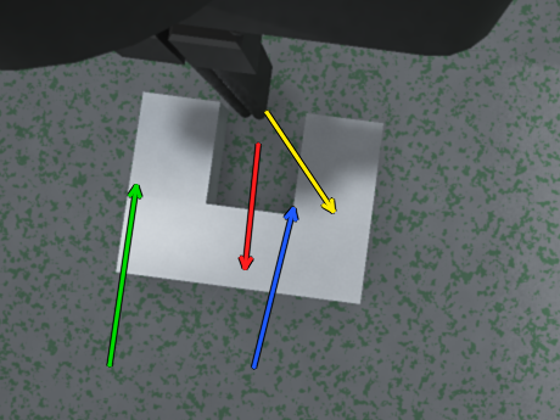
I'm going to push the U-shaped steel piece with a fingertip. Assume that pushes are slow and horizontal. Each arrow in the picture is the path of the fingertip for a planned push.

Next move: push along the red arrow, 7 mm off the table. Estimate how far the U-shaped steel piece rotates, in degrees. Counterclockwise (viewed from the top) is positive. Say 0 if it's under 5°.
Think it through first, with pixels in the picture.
The push goes from (258, 144) to (245, 267).
In the picture, it goes mostly down.
The center of mass is at (252, 207).
The push's line passes through the center of mass.
Pushing down, through the center of mass, slides it with almost no turn.
Answer: 0
